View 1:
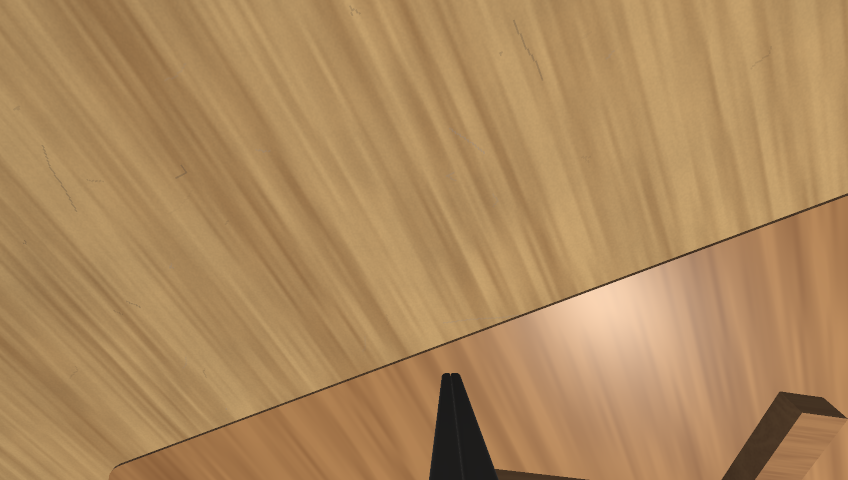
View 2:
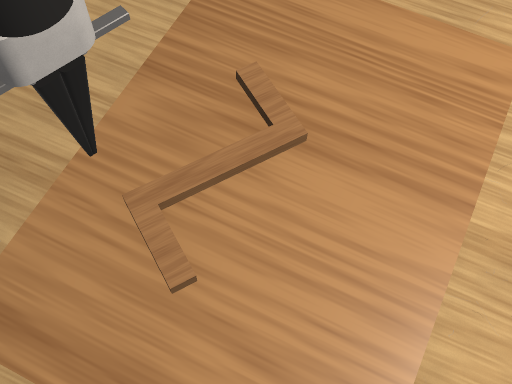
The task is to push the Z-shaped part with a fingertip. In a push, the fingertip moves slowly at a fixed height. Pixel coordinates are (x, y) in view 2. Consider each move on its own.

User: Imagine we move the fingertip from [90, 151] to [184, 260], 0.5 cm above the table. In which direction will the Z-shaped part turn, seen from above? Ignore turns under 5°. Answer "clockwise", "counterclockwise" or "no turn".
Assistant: counterclockwise

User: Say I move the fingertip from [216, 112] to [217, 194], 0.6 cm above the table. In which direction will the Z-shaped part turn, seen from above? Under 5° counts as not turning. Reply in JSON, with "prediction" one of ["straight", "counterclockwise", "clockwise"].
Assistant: {"prediction": "straight"}

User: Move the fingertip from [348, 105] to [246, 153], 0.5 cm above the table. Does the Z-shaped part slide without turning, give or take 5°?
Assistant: Yes
